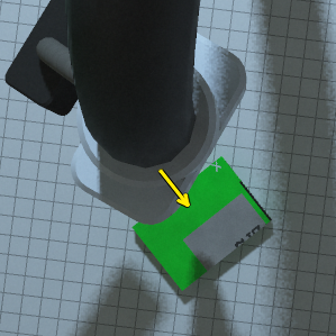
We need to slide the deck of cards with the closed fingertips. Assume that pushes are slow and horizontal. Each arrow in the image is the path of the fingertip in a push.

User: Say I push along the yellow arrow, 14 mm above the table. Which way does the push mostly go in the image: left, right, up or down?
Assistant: down

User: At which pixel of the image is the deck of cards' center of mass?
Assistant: (202, 222)

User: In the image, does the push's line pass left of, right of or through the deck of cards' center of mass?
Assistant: Through it

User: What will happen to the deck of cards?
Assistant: It slides along with almost no turn.
